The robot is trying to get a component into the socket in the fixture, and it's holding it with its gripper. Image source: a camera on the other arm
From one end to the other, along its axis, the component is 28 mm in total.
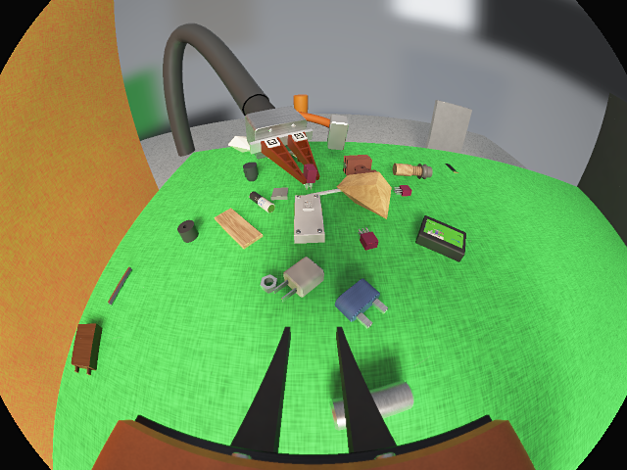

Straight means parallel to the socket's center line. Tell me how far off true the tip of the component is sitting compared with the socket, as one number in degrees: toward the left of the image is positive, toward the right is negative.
9.0°

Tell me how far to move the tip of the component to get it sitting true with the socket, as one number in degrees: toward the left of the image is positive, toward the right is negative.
-9.0°
